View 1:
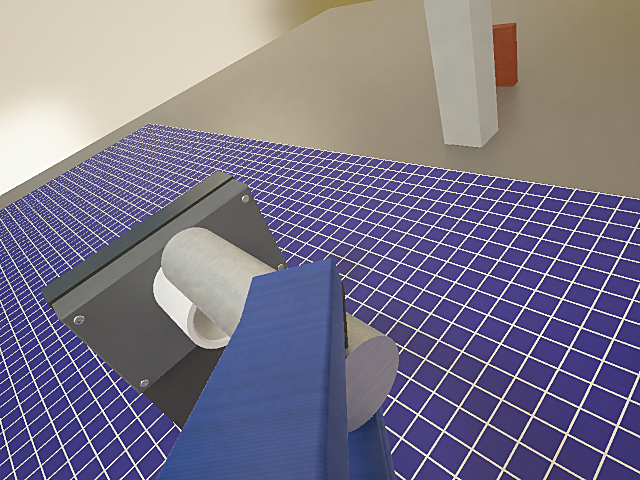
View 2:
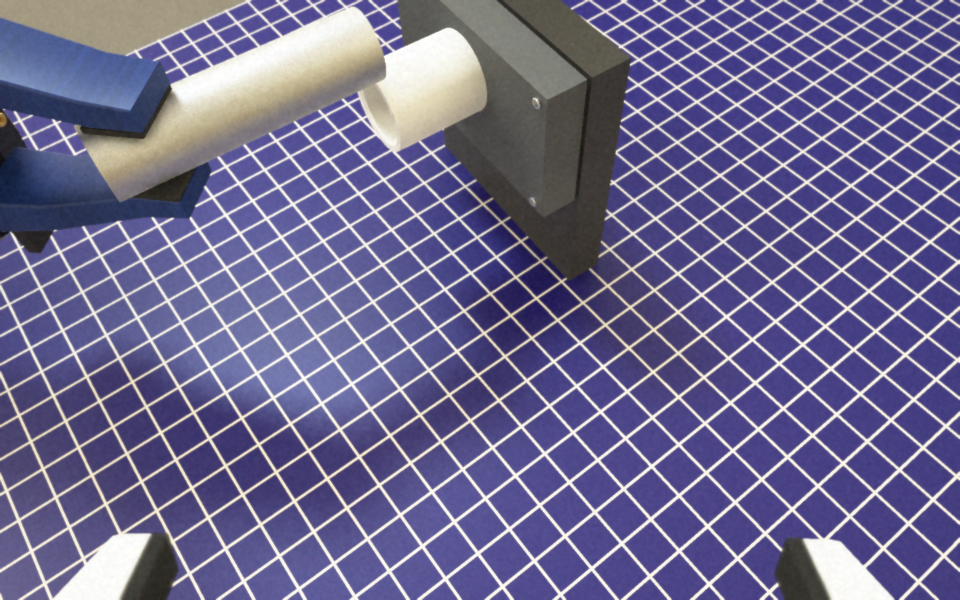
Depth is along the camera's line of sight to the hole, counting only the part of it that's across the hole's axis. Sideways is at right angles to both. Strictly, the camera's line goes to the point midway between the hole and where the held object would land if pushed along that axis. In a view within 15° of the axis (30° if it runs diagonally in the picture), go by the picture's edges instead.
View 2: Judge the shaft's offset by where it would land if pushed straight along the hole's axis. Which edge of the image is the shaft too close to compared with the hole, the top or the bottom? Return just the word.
top
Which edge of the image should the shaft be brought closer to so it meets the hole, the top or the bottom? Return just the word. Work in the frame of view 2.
bottom
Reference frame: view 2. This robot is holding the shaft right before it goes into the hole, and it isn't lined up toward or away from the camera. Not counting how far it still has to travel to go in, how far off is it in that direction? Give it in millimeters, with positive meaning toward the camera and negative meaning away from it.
+23.9 mm
